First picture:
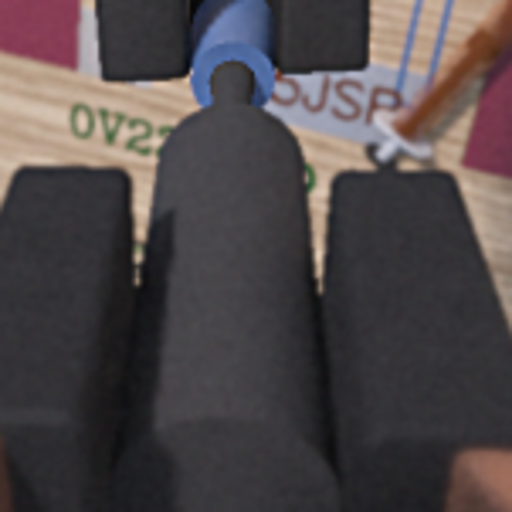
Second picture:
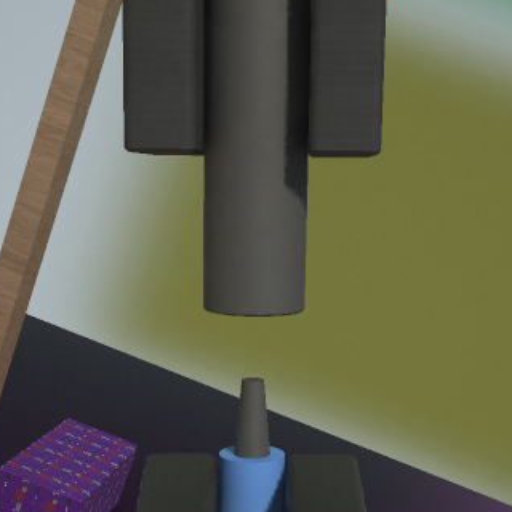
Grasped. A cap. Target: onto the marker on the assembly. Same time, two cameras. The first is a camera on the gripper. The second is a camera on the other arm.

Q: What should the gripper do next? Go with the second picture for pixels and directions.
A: It's lined up and straight, so guide it straight on.
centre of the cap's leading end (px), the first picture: (230, 169)
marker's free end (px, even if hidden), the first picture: (231, 124)
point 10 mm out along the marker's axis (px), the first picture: (230, 169)
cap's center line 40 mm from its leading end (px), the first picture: (223, 462)
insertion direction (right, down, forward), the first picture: [0.09, -0.56, 0.82]
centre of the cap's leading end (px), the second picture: (253, 309)
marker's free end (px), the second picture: (252, 379)
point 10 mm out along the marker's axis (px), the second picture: (253, 310)
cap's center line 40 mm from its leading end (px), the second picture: (257, 13)
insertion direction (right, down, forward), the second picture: [-0.01, 0.98, 0.19]
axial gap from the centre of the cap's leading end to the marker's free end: 10.1 mm
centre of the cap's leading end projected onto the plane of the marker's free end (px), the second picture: (252, 379)
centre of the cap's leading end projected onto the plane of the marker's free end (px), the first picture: (231, 124)
